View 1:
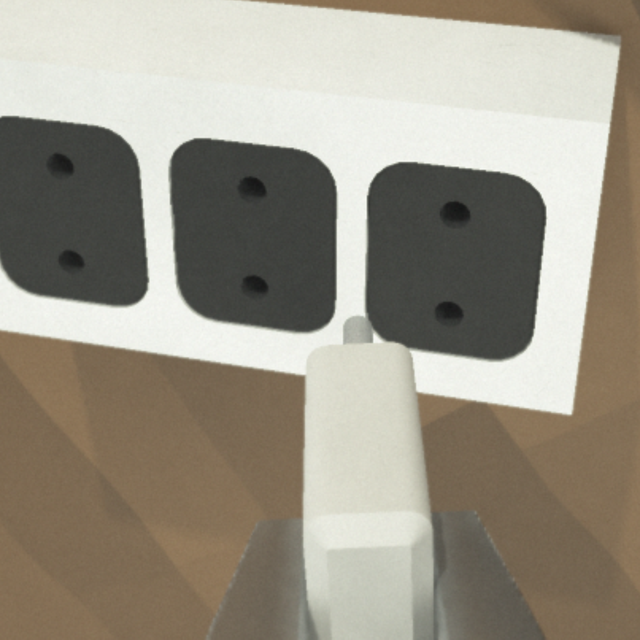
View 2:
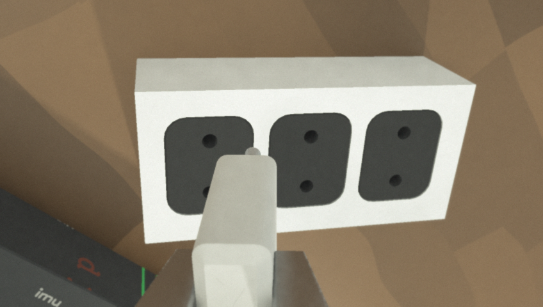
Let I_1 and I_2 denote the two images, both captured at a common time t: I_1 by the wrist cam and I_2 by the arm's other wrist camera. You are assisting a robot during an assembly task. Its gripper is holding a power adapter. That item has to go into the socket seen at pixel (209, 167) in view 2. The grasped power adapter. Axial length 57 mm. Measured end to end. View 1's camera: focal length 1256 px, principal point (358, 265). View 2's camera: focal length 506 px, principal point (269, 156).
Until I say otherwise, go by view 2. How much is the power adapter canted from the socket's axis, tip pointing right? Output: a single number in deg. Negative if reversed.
14
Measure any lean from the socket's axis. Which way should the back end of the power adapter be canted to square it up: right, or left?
It should be canted right.
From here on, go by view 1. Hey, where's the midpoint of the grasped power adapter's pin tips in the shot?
(359, 379)
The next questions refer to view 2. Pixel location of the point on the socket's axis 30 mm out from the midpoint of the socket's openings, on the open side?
(221, 216)
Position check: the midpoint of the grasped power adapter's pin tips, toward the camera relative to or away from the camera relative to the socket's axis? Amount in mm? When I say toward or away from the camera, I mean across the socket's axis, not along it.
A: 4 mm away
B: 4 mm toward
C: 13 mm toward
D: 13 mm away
B
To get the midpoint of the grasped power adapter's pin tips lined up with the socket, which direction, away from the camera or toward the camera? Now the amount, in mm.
Away, 4 mm
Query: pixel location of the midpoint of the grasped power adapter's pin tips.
(253, 183)
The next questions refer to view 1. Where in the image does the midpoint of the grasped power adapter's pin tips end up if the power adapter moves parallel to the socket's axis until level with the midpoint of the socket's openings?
(392, 294)
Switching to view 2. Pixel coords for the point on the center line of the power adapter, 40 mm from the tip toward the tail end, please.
(241, 277)
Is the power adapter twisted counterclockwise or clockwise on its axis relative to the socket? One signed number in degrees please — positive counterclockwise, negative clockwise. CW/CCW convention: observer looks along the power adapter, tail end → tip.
3
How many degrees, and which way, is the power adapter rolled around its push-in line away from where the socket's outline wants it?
3° counterclockwise.
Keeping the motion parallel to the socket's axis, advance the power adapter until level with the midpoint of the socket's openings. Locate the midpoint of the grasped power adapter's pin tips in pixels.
(239, 146)
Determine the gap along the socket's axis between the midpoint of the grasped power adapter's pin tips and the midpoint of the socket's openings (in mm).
25 mm
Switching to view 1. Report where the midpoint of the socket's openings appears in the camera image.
(451, 265)
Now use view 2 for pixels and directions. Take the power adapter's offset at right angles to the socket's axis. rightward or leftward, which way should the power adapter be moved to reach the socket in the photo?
leftward
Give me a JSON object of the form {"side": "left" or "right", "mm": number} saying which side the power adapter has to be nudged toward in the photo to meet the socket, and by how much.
{"side": "left", "mm": 11}
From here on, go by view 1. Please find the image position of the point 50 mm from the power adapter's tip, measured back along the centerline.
(371, 620)
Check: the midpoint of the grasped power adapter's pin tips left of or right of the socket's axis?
Left
